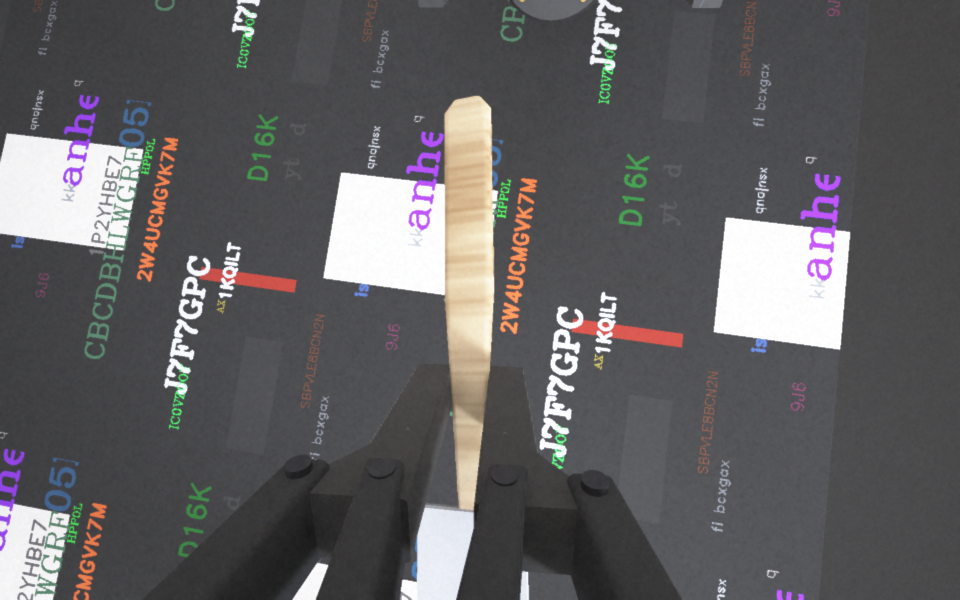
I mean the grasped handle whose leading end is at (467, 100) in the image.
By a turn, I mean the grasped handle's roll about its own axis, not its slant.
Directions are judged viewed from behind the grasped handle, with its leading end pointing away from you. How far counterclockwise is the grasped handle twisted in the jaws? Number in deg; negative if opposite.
12
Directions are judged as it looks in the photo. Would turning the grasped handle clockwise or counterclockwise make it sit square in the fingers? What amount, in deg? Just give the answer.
12° clockwise
